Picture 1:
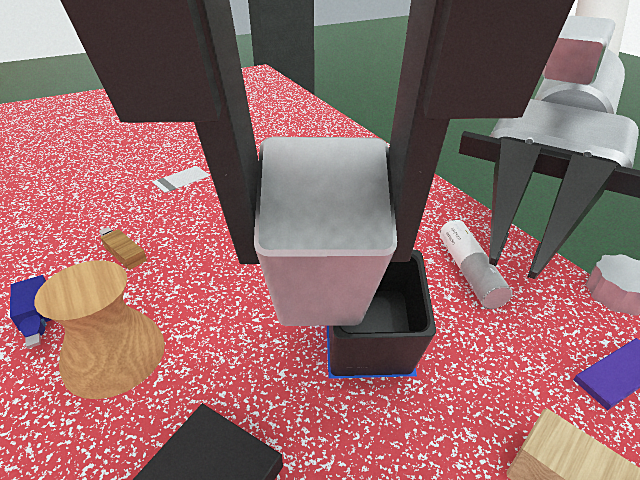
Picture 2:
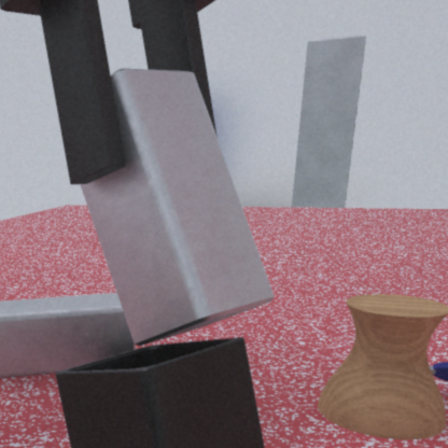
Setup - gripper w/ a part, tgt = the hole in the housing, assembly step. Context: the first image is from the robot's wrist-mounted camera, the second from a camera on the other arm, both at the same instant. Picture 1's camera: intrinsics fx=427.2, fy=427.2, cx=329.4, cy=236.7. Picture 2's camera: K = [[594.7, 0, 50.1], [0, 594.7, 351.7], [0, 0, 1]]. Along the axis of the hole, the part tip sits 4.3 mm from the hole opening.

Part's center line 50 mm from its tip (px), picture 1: (322, 236)
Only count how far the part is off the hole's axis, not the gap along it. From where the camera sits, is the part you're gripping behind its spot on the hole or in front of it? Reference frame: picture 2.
Behind
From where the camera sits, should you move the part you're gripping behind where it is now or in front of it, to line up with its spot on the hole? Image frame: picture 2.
In front
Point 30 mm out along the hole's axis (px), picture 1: (390, 253)
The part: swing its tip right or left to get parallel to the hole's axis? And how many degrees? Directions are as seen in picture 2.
Left, 8°
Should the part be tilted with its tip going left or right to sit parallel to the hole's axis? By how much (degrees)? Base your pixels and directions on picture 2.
Left, 8°
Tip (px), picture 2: (203, 324)
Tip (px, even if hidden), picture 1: (320, 285)
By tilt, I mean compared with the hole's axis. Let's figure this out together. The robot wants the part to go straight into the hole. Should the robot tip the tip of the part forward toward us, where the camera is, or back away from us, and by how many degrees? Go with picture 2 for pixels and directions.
Back away from us, 7 degrees.
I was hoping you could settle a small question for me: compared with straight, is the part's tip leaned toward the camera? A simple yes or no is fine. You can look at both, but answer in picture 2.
Yes
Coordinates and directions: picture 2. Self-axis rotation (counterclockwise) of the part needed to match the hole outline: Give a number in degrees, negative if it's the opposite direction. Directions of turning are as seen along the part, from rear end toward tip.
1
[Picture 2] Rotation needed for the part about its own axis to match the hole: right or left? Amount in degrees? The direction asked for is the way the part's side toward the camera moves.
Right, 1°
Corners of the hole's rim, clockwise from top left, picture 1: (336, 255), (416, 254), (429, 330), (340, 332)
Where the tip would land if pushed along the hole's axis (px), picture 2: (206, 337)
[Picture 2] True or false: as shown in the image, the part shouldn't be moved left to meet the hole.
False
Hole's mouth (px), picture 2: (146, 355)
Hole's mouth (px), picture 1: (380, 290)
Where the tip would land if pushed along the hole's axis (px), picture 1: (320, 289)
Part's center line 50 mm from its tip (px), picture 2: (153, 179)
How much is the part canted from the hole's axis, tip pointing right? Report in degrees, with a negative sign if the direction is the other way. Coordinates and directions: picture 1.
-2
